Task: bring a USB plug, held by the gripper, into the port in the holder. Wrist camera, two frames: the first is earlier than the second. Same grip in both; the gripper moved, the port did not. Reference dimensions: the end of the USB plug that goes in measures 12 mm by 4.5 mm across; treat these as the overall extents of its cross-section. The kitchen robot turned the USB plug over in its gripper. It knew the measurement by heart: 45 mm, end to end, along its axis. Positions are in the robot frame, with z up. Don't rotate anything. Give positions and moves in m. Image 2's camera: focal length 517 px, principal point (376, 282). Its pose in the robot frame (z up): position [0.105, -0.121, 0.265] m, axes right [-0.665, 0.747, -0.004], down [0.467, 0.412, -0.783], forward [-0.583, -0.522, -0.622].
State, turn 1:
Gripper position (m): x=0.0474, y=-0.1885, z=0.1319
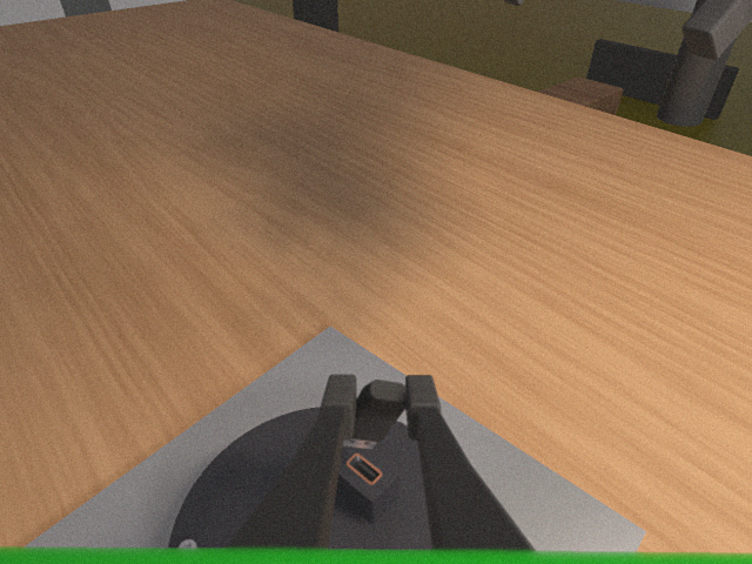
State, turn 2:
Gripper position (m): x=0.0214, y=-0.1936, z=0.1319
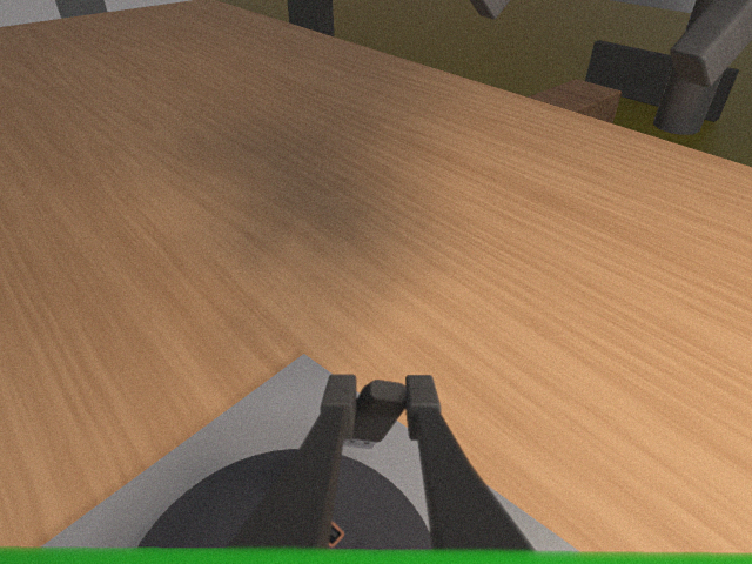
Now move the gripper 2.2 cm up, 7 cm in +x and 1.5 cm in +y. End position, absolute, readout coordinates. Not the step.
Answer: x=0.0914, y=-0.1786, z=0.1539
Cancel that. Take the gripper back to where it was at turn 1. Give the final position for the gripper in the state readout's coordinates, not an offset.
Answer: x=0.0474, y=-0.1885, z=0.1319
